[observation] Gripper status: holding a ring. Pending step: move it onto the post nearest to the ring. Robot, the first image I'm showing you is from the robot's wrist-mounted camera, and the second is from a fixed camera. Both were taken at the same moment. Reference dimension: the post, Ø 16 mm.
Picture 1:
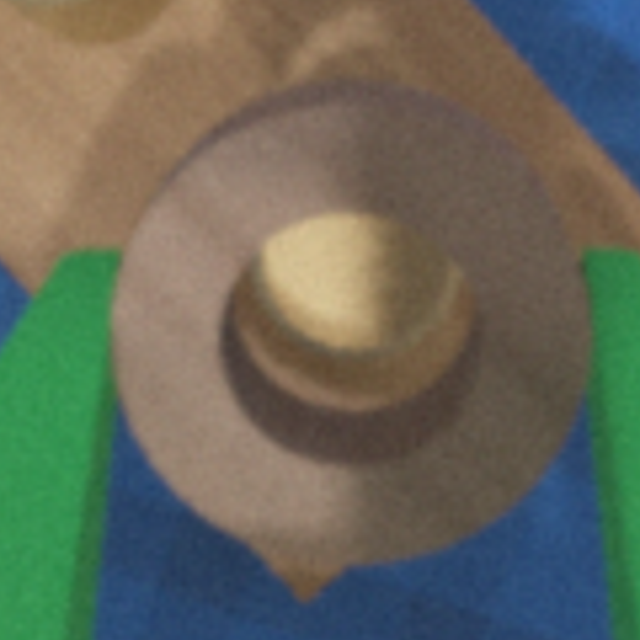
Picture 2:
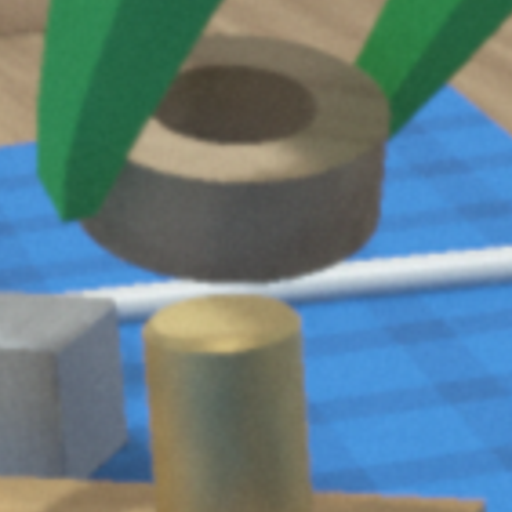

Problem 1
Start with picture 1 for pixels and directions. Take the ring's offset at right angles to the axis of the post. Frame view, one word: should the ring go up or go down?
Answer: up
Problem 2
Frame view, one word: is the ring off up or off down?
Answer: down
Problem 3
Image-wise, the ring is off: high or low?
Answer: Low
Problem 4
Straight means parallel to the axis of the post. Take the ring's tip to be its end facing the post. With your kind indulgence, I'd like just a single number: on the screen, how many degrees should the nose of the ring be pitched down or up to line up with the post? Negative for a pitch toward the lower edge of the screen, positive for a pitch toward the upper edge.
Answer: -14°
